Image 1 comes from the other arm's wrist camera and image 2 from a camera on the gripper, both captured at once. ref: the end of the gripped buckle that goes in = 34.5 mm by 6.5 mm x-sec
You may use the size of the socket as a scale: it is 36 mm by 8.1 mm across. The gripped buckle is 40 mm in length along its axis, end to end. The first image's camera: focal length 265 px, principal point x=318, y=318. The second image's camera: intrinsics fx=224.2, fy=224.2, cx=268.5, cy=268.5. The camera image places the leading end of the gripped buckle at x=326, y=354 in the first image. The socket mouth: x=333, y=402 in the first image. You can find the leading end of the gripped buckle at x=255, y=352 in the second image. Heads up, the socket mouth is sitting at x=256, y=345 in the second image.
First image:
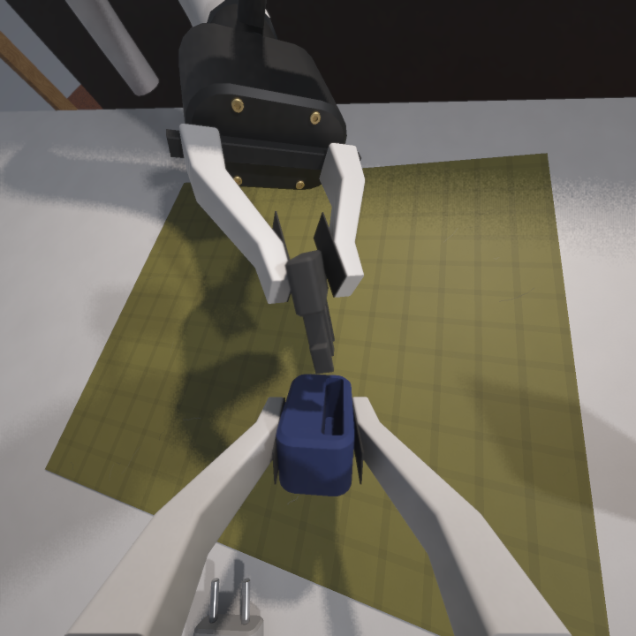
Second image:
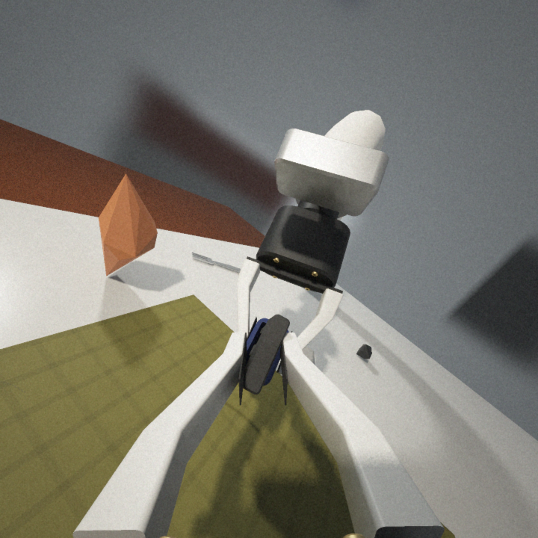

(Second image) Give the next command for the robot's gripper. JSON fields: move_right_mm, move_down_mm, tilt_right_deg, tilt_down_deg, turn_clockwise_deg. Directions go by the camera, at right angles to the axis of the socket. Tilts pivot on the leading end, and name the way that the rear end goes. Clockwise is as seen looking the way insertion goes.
{"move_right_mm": -0.3, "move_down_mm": -7.2, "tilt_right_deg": -10, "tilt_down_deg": -6, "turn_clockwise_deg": 1}
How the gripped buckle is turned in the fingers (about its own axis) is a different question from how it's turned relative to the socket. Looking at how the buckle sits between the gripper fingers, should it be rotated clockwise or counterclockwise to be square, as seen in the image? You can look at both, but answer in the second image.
Counterclockwise
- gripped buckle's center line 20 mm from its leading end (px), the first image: x=316, y=307
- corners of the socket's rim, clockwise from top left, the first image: x=326, y=377, x=343, y=378, x=344, y=435, x=320, y=434
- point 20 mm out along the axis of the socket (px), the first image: x=334, y=358
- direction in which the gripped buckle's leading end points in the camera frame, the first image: [0.20, 0.94, 0.28]
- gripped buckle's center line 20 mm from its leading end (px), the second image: x=260, y=351
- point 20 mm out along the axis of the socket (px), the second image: x=255, y=340
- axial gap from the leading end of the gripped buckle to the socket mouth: 18.4 mm
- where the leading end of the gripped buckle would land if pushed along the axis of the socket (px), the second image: x=256, y=355
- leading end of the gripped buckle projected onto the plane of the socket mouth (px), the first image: x=326, y=392
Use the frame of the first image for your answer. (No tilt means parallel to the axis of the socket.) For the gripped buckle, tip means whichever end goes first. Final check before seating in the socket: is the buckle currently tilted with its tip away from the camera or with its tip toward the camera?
It is tilted with its tip 2° toward the camera.
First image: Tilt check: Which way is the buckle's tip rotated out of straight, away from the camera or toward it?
The tip is rotated 2° toward the camera.
